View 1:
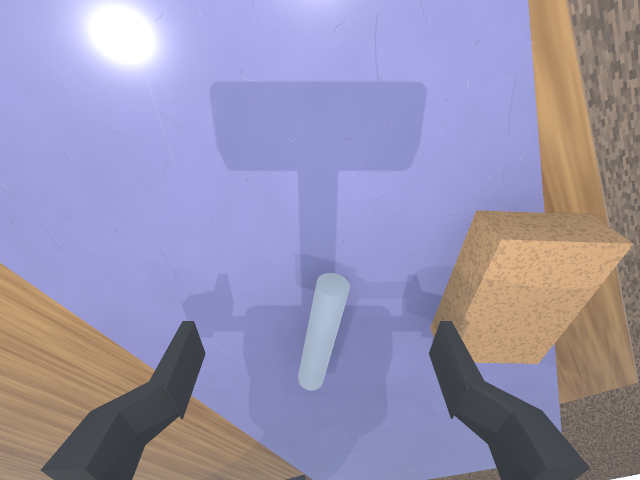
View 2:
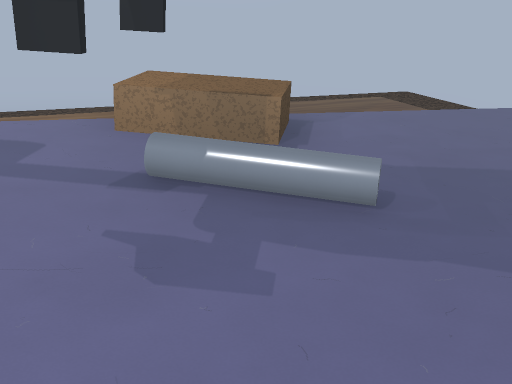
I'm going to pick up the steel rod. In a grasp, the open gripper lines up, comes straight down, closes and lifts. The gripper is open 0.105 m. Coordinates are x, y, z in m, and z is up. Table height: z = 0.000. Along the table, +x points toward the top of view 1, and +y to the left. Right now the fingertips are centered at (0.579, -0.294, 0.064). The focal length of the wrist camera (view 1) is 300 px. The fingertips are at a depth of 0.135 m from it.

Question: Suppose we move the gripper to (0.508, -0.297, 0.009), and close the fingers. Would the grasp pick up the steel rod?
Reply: Yes.

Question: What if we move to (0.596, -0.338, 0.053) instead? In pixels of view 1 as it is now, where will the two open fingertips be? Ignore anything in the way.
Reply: (299, 291) and (532, 291)

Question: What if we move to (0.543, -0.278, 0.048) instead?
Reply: (196, 355) and (383, 355)

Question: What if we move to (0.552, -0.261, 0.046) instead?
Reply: (162, 341) and (353, 341)

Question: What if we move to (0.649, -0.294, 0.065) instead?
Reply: (149, 200) and (481, 201)
